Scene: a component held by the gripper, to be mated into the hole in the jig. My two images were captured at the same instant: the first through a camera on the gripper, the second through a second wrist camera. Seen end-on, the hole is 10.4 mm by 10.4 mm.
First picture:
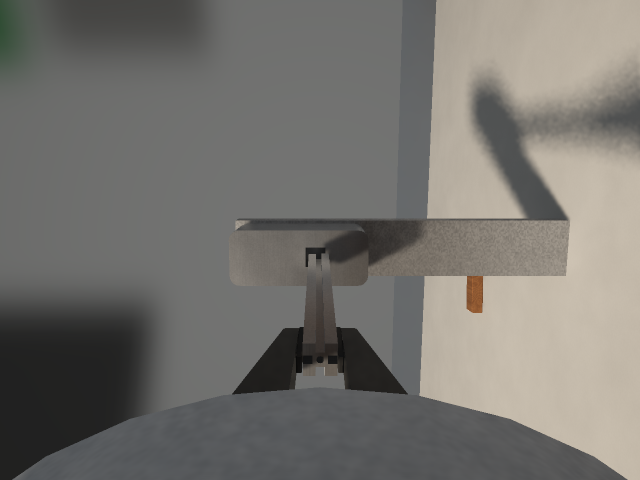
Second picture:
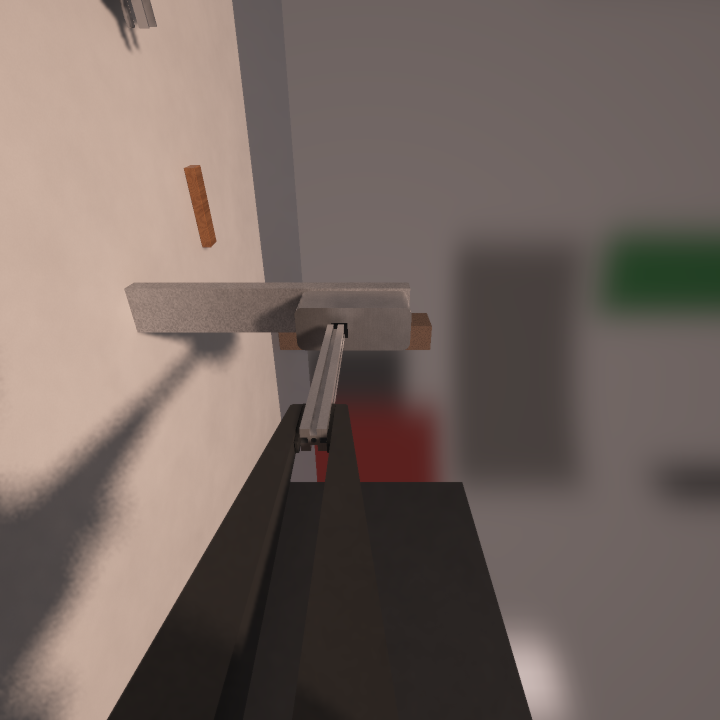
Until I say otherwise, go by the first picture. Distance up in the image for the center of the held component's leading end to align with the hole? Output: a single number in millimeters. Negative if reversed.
+1.9
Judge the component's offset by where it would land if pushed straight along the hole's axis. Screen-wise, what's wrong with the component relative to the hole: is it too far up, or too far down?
It's too far down on the screen.
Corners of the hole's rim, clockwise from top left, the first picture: (305, 247), (325, 247), (325, 267), (305, 267)
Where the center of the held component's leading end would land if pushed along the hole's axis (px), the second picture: (336, 327)
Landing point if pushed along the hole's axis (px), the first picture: (318, 260)
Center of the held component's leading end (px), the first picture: (318, 263)
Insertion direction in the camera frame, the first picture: [0.00, -0.15, 0.99]
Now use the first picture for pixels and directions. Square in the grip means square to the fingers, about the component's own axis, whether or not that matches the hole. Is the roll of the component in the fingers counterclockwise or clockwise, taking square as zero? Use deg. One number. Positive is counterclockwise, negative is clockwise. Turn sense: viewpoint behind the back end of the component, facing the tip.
0.0
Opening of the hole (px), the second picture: (339, 330)
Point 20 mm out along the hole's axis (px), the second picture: (337, 344)
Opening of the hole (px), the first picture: (315, 257)
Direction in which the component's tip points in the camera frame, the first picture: [-0.01, -0.20, 0.98]
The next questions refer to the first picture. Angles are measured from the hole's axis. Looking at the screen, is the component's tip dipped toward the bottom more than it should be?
No
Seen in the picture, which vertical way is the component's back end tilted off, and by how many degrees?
Down, 3.3°
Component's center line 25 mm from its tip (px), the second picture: (332, 348)
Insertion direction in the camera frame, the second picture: [0.00, -0.50, 0.87]
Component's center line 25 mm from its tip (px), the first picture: (318, 277)
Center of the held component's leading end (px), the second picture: (336, 332)
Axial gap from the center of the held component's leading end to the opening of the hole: 6.6 mm
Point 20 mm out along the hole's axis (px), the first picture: (315, 264)
